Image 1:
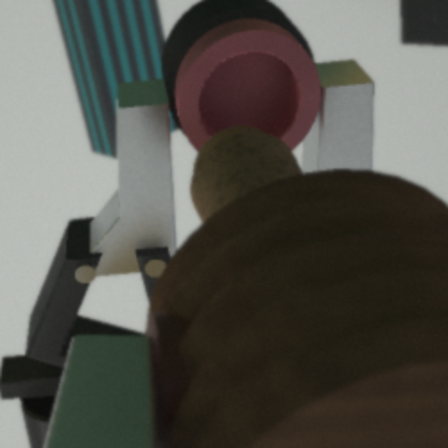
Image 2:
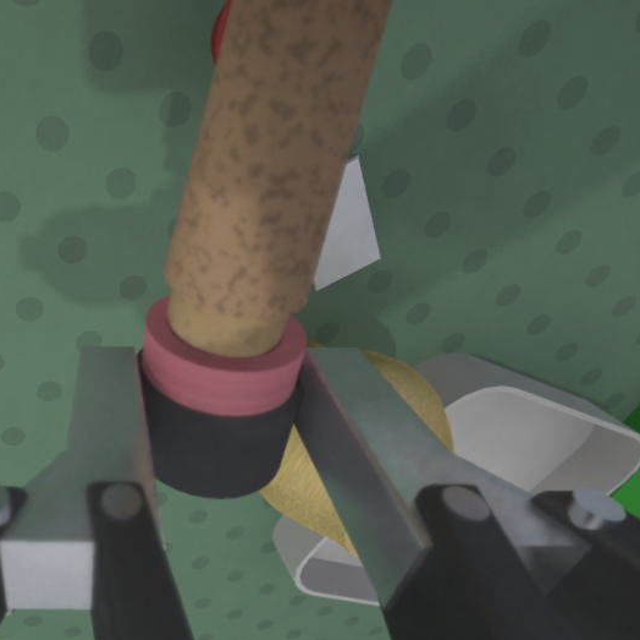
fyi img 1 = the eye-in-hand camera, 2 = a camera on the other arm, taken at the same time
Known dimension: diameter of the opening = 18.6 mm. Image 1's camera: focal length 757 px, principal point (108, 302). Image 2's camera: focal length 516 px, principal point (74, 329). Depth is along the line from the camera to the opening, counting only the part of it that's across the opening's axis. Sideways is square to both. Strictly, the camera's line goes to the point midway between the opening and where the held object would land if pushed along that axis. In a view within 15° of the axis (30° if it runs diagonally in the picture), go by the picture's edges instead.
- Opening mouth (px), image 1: (249, 103)
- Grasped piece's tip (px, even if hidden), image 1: (236, 165)
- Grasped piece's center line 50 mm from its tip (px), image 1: (315, 329)
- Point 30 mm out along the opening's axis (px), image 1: (281, 168)
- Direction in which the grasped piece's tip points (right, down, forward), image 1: [-0.07, -0.58, 0.81]
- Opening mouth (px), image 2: (223, 325)
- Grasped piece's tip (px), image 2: (222, 324)
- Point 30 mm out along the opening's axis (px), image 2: (258, 138)
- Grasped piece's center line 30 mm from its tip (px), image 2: (281, 105)
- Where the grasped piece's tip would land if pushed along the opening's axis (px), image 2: (216, 358)
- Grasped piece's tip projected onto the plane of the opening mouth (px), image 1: (231, 153)

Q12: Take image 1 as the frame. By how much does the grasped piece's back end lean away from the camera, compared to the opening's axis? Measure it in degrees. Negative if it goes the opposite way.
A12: 3

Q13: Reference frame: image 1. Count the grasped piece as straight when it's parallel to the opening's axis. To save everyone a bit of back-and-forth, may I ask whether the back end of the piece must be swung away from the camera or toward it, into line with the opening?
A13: Toward

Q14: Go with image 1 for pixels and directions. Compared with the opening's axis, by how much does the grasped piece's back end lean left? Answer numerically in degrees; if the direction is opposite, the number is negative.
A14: -2

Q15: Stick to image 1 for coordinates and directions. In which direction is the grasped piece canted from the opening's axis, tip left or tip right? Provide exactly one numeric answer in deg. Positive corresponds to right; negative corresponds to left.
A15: -2

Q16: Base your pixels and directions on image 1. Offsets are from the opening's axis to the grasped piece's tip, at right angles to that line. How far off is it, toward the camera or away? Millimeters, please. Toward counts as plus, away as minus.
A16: -8 mm

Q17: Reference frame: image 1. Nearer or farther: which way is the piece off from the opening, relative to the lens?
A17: Farther
